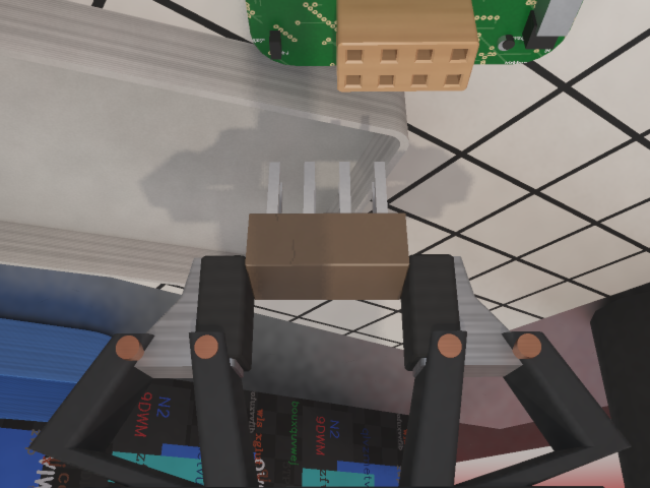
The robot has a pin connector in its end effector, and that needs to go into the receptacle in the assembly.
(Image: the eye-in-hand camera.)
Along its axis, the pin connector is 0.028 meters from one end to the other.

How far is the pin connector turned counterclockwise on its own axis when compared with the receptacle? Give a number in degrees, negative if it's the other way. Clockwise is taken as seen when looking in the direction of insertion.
0
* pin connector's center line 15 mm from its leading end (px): (327, 229)
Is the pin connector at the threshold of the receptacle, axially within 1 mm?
no
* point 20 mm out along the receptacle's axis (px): (411, 137)
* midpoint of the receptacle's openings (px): (405, 69)
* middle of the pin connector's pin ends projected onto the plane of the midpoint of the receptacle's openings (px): (326, 107)
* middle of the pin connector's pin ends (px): (327, 175)
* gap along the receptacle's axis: 20.7 mm
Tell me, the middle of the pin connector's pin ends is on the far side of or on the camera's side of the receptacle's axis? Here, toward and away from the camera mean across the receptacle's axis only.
far side
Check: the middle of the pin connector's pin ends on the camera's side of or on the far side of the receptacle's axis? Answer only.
far side
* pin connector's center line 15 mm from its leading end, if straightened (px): (327, 230)
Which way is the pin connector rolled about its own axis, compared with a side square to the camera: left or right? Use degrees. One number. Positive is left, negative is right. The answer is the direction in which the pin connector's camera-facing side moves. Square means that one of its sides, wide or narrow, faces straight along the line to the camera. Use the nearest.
0
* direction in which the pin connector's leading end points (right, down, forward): [0.00, -0.86, 0.51]
